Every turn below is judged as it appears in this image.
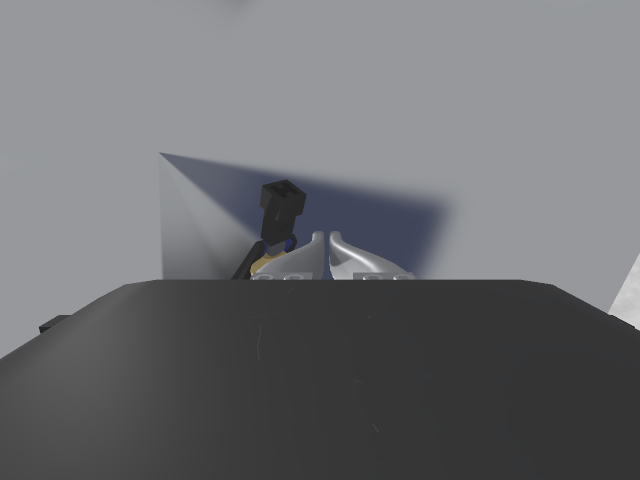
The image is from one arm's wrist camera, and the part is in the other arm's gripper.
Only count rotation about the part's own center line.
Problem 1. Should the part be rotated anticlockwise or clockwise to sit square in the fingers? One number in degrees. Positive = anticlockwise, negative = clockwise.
-12.7
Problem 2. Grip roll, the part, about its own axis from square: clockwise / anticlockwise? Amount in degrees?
12.7 degrees anticlockwise
